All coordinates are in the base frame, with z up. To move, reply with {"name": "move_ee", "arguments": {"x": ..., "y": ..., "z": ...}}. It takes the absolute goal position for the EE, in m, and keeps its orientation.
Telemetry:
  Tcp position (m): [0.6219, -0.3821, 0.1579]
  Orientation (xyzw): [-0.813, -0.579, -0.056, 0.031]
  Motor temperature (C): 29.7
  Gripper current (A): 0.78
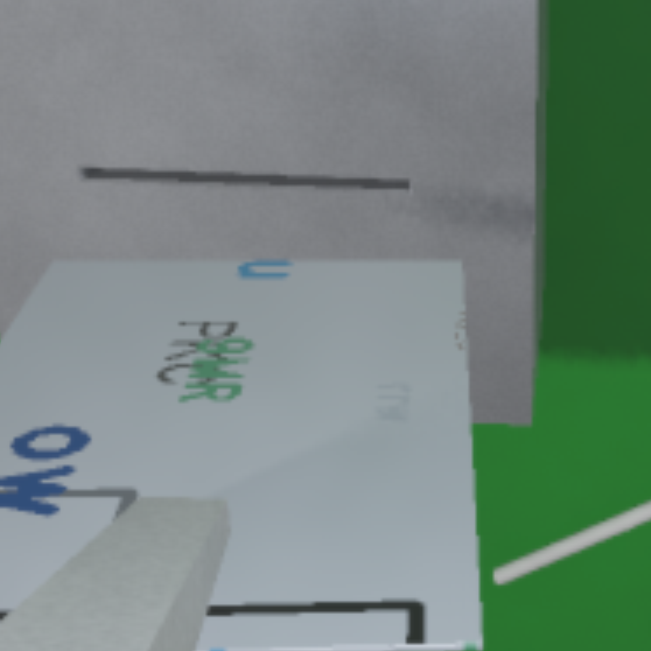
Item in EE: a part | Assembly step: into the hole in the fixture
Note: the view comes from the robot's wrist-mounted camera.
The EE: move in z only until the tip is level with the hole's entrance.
{"name": "move_ee", "arguments": {"x": 0.6219, "y": -0.3821, "z": 0.1101}}

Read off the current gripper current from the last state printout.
0.78 A
